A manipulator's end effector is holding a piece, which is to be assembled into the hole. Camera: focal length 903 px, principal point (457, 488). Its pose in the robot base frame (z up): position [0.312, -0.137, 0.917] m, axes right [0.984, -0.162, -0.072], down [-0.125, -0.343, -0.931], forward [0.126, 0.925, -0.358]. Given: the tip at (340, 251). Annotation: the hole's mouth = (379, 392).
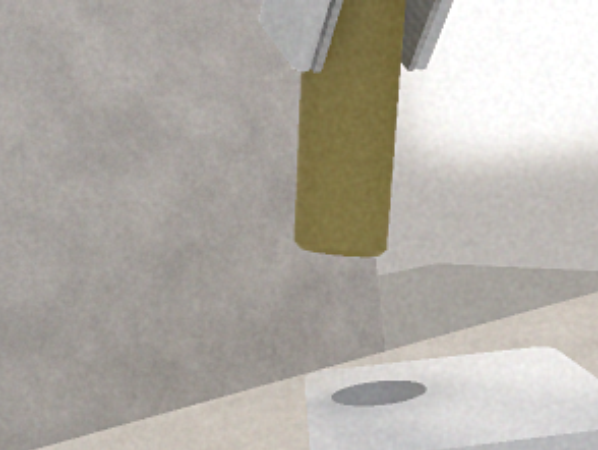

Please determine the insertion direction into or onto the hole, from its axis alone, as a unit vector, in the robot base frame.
[0.00, 0.00, -1.00]
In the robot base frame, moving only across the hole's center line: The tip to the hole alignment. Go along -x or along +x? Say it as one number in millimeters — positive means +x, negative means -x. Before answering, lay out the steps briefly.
Move right ≈ 7.1 mm, along [1.00, -0.04, 0.00]
Move farther from the camera ≈ 5.0 mm, along [0.04, 1.00, 0.00]
x: 7.1 × 1.0 + 5.0 × 0.04 = 7.3 mm
So: +7.3
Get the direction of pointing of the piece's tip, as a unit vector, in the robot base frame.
[-0.18, 0.02, -0.98]
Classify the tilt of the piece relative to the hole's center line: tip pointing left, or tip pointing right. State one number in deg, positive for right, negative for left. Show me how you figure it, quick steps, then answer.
Tip at (340, 251)
50 mm back along its center line: (351, 70)
If it were straight, that would be at (319, 69)
The difference has a component of 31.3 px right
At about 3.55 px/mm, that's 31.3 / 3.55 = 8.8 mm
Its rear end leans asin(8.8 / 50) = 10° that way, so its tip points left
So: -10
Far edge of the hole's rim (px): (377, 381)
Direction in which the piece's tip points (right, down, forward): [-0.10, 0.93, 0.35]
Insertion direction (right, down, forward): [0.07, 0.93, 0.36]
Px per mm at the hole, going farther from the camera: 0.8
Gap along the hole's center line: 46.2 mm
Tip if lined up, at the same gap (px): (363, 247)
